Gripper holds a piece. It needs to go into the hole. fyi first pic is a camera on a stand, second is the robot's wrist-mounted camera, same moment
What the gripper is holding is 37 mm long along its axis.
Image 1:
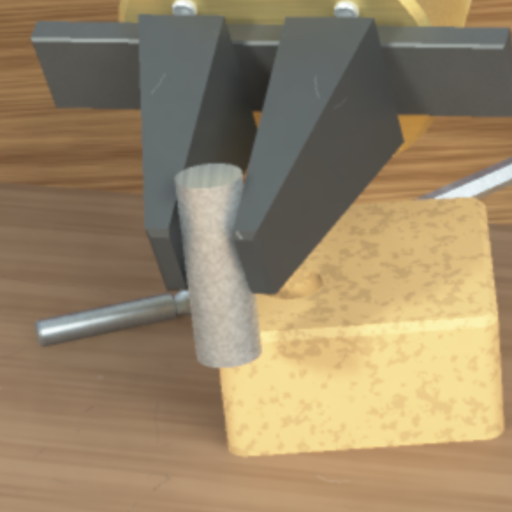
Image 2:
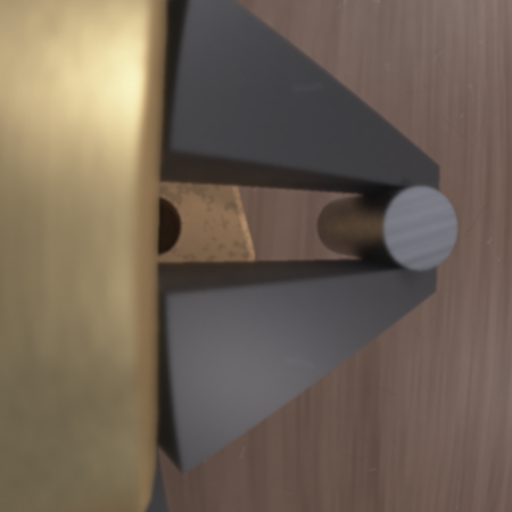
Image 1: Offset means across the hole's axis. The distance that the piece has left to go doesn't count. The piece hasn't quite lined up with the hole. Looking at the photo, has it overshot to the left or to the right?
It has overshot to the left.
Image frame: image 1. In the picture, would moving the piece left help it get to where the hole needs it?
No
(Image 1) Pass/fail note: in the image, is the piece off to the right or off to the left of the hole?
Off to the left
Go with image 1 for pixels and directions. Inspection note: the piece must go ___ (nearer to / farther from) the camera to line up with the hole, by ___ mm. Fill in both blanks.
Farther from, 40.5 mm
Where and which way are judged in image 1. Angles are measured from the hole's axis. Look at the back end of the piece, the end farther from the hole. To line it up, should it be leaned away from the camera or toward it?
Toward it
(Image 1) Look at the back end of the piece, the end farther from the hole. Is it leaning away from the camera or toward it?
Away
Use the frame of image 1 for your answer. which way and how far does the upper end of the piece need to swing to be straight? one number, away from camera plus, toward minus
-5°
